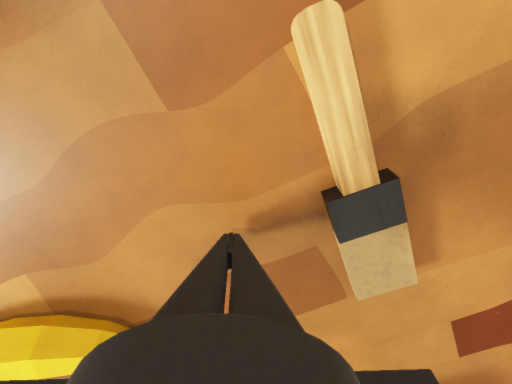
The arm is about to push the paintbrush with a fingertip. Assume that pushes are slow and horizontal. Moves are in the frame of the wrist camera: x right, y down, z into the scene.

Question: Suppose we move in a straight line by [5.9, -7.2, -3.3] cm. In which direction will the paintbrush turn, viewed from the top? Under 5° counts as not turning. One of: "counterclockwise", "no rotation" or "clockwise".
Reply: clockwise
